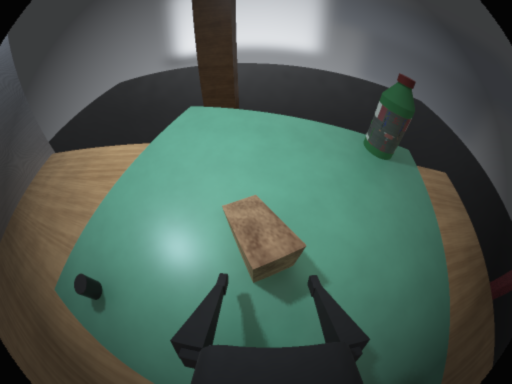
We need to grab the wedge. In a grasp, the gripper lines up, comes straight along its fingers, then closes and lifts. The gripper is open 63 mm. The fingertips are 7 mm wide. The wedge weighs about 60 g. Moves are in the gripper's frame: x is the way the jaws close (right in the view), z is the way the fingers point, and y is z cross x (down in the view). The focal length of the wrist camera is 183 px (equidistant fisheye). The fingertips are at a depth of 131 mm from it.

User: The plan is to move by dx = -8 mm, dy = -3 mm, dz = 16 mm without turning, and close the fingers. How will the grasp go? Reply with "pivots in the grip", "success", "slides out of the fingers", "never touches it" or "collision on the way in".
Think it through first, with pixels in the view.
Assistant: Open fingertips: (221, 264) and (295, 266)
Their height above the table: 16 mm
Way in: clear.
The fingers overlap it by 18 mm from their tips.
They meet a corner or a slope.
That's too steep for friction to hold.
Answer: slides out of the fingers
